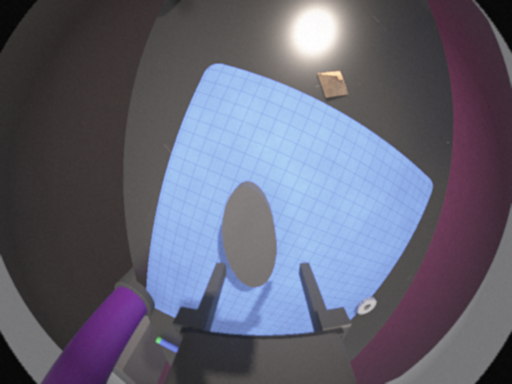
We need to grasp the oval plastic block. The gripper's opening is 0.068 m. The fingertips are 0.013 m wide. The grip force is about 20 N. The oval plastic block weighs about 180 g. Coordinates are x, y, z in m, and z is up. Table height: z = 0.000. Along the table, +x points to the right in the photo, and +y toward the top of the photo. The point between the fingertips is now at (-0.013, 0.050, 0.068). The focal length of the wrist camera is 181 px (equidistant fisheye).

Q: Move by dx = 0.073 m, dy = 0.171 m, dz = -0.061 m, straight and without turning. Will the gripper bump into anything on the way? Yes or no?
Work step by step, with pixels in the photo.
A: Path of the gripper's tip: (262, 268) to (326, 97)
Height above the table: 0.068 m to 0.007 m
Nothing is in the way.
Answer: No

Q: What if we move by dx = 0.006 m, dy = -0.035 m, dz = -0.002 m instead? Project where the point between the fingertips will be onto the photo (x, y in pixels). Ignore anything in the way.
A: (267, 293)

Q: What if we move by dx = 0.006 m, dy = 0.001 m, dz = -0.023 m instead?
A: (268, 254)
